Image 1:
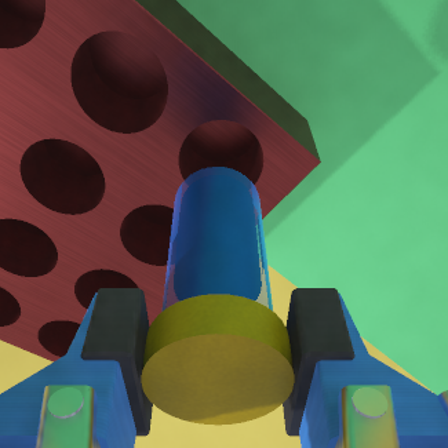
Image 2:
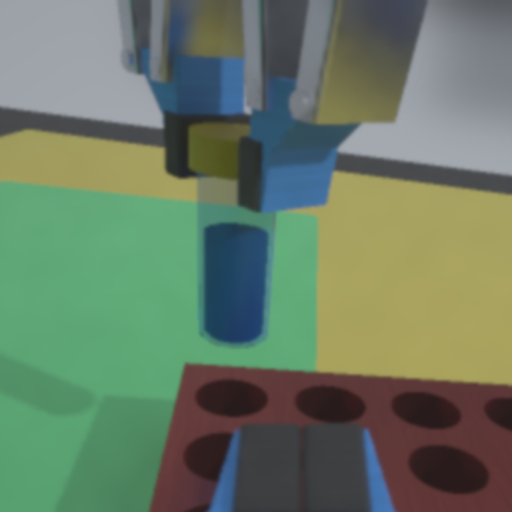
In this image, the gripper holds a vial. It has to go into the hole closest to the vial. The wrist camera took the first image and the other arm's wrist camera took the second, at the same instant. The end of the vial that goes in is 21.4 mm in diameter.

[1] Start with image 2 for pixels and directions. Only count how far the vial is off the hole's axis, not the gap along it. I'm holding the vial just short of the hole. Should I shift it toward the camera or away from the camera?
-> I should shift it away from the camera.
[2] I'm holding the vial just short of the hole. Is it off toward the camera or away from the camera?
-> It's off toward the camera.
